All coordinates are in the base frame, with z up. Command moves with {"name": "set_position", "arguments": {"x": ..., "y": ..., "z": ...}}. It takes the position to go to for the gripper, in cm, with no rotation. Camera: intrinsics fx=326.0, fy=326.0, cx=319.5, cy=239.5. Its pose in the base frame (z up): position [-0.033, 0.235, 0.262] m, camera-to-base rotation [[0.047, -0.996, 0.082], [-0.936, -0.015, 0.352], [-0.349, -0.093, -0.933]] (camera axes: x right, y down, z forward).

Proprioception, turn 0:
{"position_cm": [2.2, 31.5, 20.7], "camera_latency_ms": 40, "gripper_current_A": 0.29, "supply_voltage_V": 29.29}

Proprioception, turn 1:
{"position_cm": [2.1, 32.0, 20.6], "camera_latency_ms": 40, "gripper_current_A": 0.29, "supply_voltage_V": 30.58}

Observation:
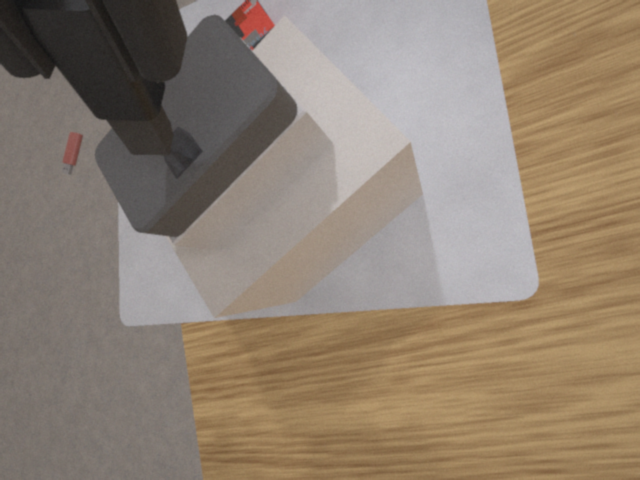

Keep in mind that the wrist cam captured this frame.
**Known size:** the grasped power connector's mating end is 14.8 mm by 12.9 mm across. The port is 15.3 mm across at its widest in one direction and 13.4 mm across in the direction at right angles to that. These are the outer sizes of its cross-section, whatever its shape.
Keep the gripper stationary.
{"name": "set_position", "arguments": {"x": 2.1, "y": 32.0, "z": 20.6}}
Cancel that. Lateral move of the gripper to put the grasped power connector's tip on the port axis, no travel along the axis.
{"name": "set_position", "arguments": {"x": 2.1, "y": 32.0, "z": 20.6}}
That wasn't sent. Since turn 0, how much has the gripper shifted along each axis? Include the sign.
[-0.1, 0.5, -0.1]
